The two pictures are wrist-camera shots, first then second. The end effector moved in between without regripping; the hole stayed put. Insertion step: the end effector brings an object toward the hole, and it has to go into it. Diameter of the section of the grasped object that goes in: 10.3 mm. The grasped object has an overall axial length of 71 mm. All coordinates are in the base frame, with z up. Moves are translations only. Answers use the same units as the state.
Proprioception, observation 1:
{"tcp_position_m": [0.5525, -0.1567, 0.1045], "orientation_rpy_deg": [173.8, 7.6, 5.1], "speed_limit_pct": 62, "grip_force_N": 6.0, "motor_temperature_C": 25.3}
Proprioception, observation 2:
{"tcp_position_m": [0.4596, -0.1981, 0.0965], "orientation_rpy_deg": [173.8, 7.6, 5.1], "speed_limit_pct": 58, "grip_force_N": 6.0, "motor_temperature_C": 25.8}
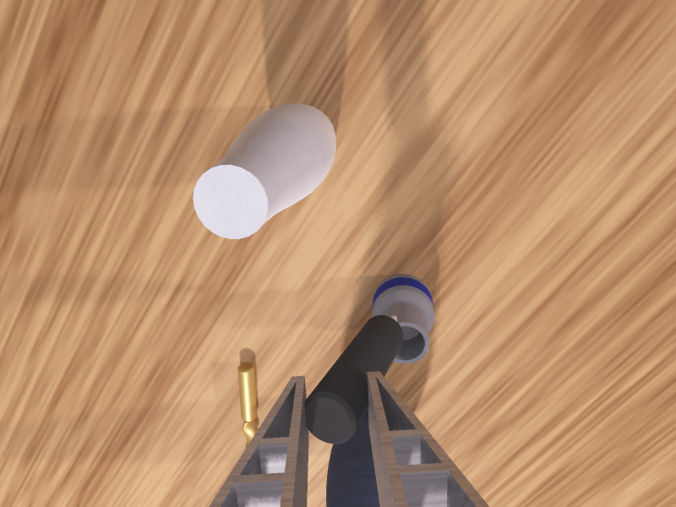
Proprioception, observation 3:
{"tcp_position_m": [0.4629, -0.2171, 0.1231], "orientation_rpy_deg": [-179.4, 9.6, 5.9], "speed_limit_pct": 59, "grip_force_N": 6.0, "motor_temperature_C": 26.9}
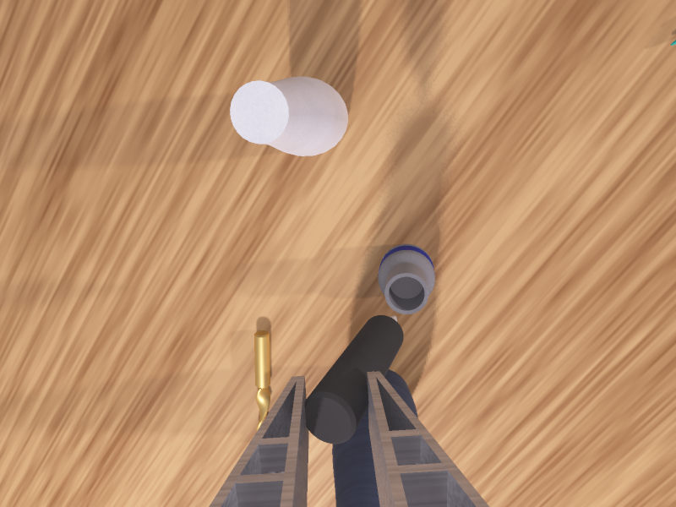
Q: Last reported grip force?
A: 6.0 N
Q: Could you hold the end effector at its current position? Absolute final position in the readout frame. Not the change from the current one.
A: [0.4629, -0.2171, 0.1231]
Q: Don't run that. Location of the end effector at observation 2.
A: [0.4596, -0.1981, 0.0965]
